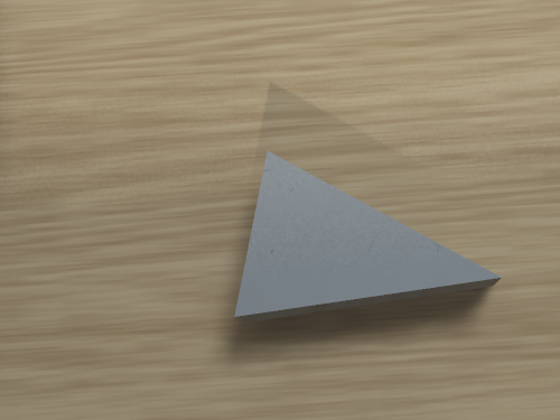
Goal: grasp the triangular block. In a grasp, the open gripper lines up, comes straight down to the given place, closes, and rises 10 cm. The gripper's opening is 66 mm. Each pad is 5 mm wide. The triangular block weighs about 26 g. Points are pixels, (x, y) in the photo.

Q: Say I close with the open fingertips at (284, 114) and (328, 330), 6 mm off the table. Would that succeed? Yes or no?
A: Yes
